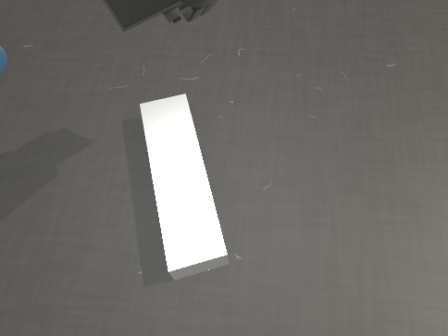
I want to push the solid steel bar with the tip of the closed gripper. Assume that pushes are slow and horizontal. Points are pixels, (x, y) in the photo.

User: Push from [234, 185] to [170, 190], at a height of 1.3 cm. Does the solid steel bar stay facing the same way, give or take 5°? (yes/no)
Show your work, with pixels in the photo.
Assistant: In the photo, it goes mostly left.
The center of mass is at [180, 176].
The push's line passes below the center of mass.
Pushing left, below the center of mass, turns it clockwise.
Answer: no
